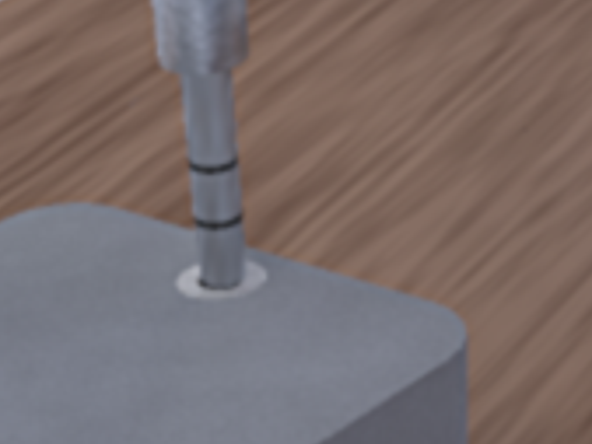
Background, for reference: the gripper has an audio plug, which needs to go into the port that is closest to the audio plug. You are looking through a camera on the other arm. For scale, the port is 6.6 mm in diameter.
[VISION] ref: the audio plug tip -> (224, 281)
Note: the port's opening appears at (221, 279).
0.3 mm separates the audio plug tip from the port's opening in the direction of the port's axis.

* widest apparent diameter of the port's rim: 49 px
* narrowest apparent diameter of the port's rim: 21 px
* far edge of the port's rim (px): (220, 268)
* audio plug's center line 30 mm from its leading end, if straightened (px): (200, 51)

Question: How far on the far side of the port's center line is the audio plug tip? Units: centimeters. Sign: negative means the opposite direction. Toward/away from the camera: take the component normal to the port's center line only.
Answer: -0.2

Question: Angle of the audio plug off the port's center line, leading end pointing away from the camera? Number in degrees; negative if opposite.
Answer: 3.2
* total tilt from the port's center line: 3.3 degrees
